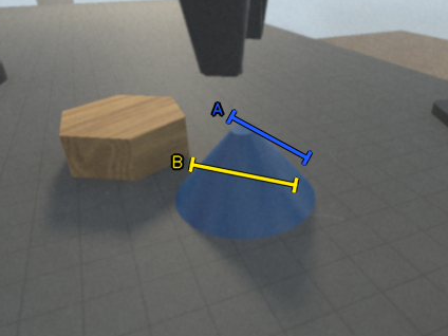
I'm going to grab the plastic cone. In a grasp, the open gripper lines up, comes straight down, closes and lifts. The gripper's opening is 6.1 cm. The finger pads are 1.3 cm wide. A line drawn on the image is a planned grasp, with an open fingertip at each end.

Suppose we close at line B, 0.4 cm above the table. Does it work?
No
